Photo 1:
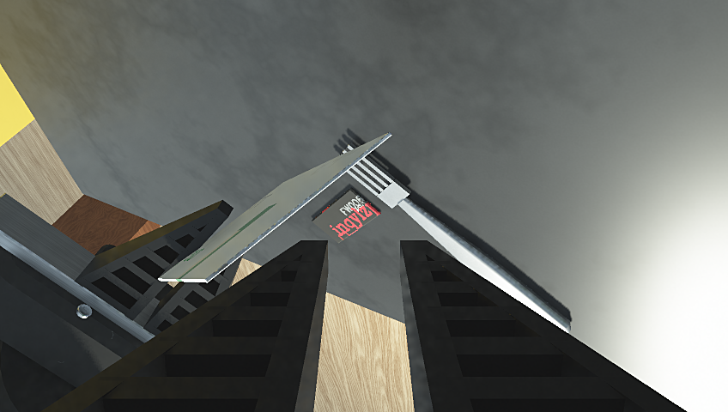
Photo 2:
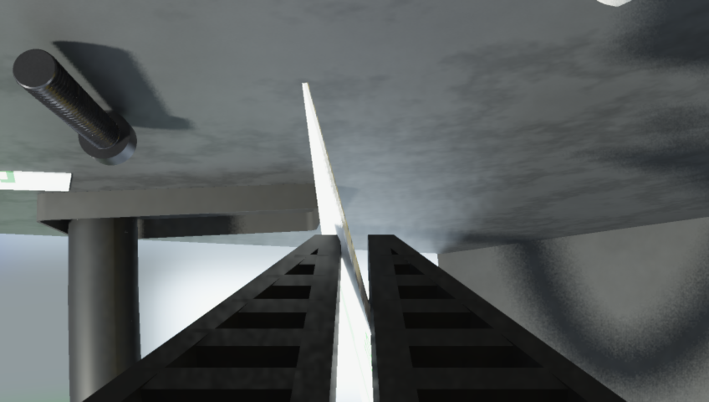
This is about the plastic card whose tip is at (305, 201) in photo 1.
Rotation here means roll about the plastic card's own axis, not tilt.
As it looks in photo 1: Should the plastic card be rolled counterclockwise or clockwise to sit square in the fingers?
counterclockwise
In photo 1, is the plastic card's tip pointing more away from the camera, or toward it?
toward
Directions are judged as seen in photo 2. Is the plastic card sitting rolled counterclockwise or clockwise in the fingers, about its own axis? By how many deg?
counterclockwise, 15°
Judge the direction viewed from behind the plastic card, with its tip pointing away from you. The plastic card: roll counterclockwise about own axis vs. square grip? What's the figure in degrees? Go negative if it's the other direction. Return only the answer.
15
